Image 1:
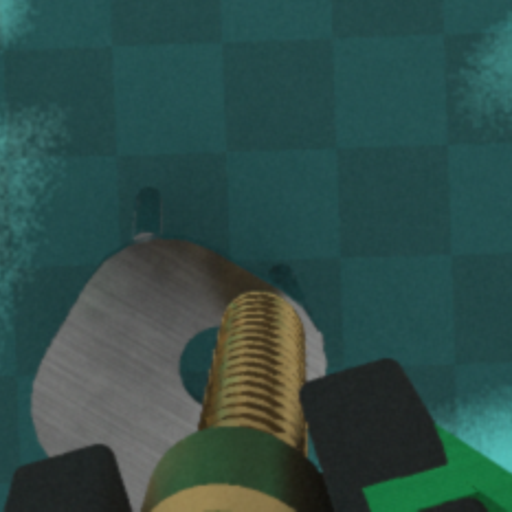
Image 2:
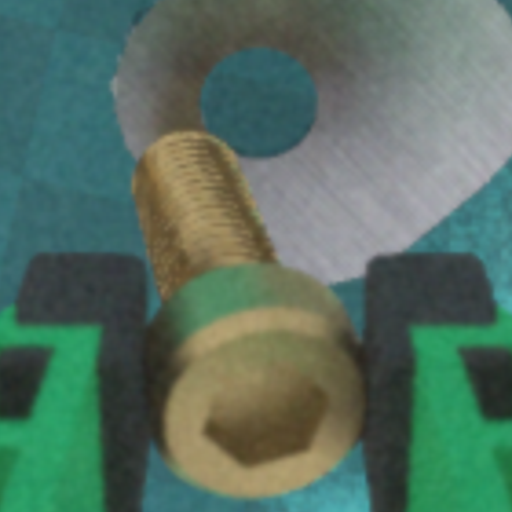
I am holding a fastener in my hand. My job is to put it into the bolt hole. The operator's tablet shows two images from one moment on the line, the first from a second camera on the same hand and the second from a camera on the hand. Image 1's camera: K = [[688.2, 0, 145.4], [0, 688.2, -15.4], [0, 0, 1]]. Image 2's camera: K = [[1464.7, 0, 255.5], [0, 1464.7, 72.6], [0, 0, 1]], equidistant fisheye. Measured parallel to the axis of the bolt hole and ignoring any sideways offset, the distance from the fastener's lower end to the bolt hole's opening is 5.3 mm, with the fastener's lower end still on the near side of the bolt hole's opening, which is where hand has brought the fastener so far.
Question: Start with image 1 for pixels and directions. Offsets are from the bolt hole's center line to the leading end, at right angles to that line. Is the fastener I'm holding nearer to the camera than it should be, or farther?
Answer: It's nearer than it should be.
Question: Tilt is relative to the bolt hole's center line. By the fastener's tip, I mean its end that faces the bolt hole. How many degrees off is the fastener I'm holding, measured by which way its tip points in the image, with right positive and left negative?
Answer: 11°
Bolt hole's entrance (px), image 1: (221, 368)
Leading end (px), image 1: (262, 330)
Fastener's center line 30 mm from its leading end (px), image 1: (247, 482)
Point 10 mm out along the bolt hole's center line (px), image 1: (227, 410)
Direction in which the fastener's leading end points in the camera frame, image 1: [0.22, -0.02, 0.98]
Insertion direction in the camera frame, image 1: [0.02, -0.01, 1.00]
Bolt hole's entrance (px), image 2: (259, 104)
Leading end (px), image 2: (186, 179)
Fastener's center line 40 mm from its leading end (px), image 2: (256, 386)
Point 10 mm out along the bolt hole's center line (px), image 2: (259, 137)
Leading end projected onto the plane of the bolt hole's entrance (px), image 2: (188, 160)
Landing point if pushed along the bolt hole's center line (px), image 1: (257, 312)
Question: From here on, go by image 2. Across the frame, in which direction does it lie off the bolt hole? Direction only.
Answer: left
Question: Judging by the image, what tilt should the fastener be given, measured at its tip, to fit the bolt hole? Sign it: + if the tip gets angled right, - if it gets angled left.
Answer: 11°
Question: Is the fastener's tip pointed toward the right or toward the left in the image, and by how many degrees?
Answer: Toward the left, 11°
